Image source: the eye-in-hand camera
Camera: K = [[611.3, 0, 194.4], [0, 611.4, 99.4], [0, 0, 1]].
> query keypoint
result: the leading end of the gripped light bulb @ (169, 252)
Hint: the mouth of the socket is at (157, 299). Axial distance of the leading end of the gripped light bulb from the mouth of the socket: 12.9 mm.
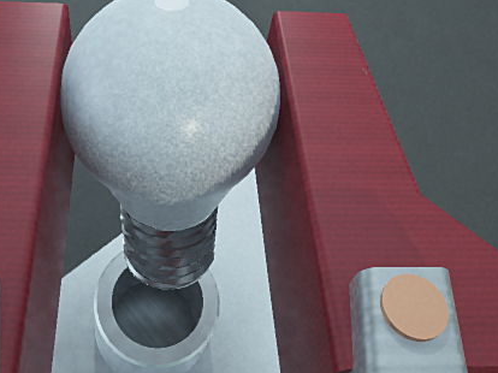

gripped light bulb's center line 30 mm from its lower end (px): (171, 63)
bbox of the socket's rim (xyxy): [111, 255, 203, 348]
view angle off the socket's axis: 17 degrees
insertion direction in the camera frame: [-0.12, 0.56, 0.82]
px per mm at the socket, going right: 6.9
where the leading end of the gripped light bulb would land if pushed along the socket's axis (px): (161, 283)
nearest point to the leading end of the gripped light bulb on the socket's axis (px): (165, 269)
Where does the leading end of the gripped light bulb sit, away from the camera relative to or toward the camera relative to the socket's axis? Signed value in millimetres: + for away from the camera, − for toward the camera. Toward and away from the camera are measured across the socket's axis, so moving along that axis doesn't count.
2.4
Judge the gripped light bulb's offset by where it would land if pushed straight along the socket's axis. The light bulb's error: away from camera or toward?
Away from the camera.
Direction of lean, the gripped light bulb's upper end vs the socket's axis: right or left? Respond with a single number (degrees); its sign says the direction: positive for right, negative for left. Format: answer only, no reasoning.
-8
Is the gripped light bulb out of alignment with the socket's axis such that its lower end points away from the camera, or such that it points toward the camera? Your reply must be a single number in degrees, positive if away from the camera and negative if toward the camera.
-15
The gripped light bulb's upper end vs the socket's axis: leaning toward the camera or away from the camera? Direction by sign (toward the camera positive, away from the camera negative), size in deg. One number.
-15
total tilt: 17 degrees
